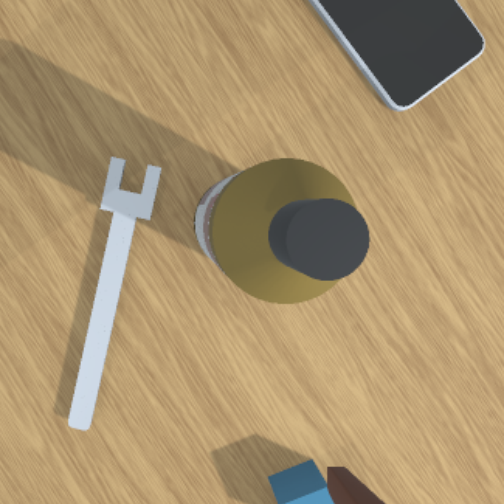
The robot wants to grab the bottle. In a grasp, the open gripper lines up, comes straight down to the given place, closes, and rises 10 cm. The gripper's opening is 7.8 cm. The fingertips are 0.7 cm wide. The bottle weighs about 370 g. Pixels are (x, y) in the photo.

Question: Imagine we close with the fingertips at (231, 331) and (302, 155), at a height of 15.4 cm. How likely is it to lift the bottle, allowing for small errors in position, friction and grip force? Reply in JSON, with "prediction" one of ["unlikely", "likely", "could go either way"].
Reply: {"prediction": "could go either way"}
